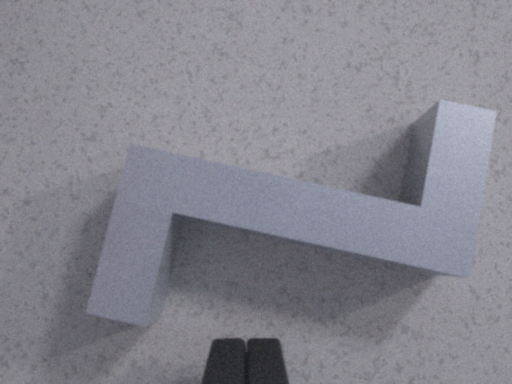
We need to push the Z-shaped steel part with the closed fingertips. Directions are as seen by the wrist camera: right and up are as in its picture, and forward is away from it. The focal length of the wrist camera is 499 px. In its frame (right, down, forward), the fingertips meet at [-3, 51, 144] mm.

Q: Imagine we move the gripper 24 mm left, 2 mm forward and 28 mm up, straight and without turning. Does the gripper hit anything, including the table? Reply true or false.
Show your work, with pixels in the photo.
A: Path of the gripper's tip: [246, 368] to [163, 270]
Height above the table: 11 mm to 13 mm
After 24 mm, a finger hits the Z-shaped steel part at [159, 278].
Answer: true

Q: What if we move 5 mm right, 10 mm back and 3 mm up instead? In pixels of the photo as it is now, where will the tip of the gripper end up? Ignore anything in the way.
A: [266, 369]
